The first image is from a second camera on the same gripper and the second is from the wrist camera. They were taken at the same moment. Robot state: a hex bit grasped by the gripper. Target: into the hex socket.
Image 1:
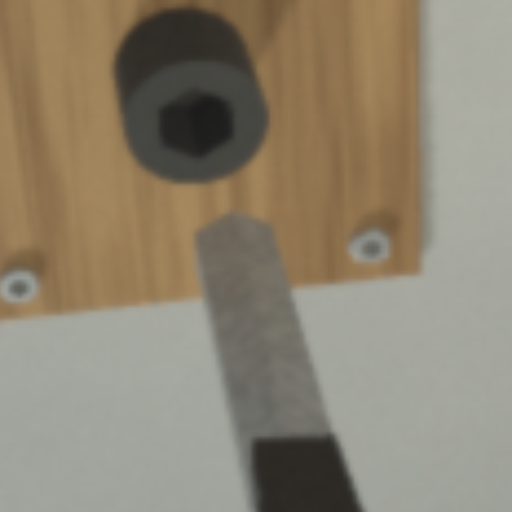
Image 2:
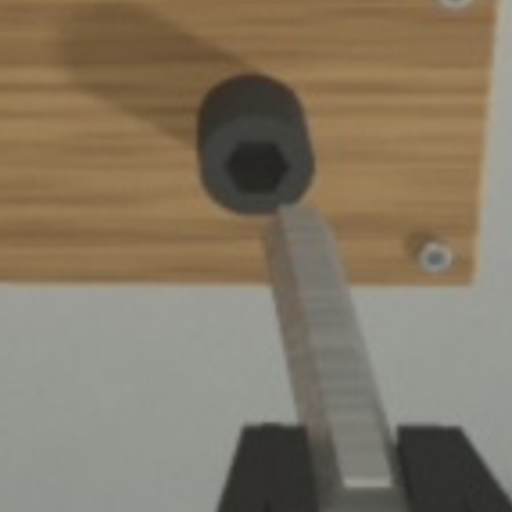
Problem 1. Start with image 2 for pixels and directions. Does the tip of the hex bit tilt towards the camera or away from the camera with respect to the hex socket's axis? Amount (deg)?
1 degree towards
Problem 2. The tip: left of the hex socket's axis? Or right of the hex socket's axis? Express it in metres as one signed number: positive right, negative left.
0.0031
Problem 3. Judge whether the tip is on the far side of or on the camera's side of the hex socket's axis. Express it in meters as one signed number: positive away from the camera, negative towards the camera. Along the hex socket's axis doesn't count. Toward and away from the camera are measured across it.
-0.0004
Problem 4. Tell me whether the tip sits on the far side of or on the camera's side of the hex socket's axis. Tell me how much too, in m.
0.0004 m to the camera's side
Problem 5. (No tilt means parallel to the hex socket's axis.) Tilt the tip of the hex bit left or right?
Right
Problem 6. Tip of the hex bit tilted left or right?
Left
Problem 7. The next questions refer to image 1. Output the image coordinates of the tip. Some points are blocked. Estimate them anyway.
(232, 242)
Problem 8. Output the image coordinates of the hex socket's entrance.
(196, 123)
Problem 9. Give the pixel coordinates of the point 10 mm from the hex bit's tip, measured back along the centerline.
(255, 331)
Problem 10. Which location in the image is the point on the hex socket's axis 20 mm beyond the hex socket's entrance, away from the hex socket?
(234, 270)
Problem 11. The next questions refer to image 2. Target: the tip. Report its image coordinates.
(295, 230)
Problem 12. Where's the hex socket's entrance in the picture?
(256, 167)
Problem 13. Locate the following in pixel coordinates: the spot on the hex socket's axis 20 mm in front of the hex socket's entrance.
(271, 282)
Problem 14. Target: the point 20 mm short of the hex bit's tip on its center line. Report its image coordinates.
(330, 372)
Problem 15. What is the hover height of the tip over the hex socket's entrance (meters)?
0.0129
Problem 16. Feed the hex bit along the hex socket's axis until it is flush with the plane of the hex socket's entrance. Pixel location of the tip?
(283, 160)
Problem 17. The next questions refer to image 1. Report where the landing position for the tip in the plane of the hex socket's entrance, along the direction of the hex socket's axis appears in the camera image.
(208, 150)
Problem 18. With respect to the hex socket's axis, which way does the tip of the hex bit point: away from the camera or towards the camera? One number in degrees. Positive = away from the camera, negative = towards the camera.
-3
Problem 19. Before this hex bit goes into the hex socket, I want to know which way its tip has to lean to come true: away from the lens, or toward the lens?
Away from the lens
